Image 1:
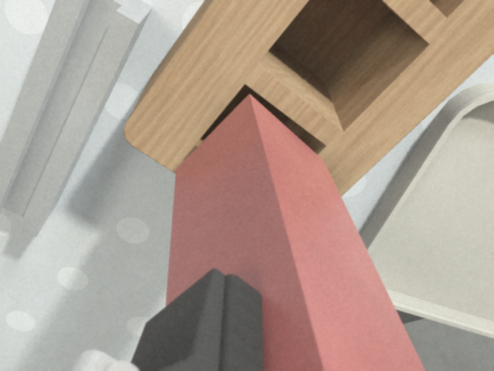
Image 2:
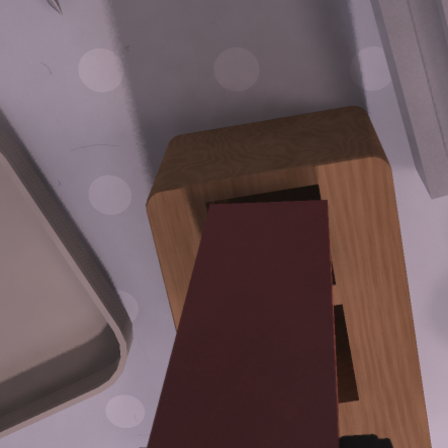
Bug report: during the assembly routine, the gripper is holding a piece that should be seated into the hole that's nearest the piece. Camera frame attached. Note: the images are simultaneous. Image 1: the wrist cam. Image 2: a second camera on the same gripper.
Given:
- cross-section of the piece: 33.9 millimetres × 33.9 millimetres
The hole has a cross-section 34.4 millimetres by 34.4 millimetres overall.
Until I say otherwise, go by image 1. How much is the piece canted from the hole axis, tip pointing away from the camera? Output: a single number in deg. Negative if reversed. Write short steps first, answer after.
If it were straight, the piece would be seen about 29° from end-on
It's seen about 29° from end-on
Its tail end leans 29 - 29 = 0°
Answer: 0
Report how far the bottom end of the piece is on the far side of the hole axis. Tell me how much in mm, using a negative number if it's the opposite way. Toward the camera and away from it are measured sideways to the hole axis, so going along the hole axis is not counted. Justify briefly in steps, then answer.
Image 1: tip at x=250, y=164, hole at x=253, y=152
Image 2: tip at x=272, y=252, hole at x=271, y=244
Let g be the gap along the axis, d the offset away from image 1's camera, and s the offset to the right in image 1
s ≈ -1.0 mm
In image 1 it looks 3.8 mm out along the axis: 0.46 g + 0.89 d + 0.01 s = 3.8
In image 2 it looks 2.4 mm out along the axis: 0.47 g - 0.59 d + 0.66 s = 2.4
Solving: g = 7.2 mm, d = 0.6 mm
Answer: 0.6
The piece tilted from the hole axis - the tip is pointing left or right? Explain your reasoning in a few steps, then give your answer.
Tip at x=250, y=164
50 mm back along its center line: x=270, y=265
If it were straight, that would be at x=249, y=268
The difference has a component of 21.1 px right
At about 4.26 px/mm, that's 21.1 / 4.26 = 5.0 mm
Its tail end leans asin(5.0 / 50) = 6° that way, so its tip points left
Answer: Left
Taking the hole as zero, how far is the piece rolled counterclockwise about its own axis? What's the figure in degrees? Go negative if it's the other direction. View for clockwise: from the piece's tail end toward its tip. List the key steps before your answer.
Across its tip, its midline runs from x=215, y=198 to x=288, y=128
Matched to the hole, that would run from x=219, y=201 to x=284, y=125
So it's rolled about 6° clockwise
Answer: -6
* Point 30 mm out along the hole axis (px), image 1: x=253, y=202
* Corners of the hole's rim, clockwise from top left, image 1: x=244, y=83, x=326, y=145, x=261, y=212, x=182, y=160
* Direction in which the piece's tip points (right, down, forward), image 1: [-0.09, -0.50, 0.86]
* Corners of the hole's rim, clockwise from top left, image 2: x=205, y=202, x=318, y=183, x=336, y=284, x=227, y=301
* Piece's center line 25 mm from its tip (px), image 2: x=268, y=306
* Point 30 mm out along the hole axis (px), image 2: x=272, y=299
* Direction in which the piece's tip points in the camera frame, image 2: [0.06, -0.35, 0.94]
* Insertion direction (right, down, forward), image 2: [0.01, -0.27, 0.96]
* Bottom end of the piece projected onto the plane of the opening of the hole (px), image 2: x=272, y=241
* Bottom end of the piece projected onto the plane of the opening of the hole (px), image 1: x=250, y=154
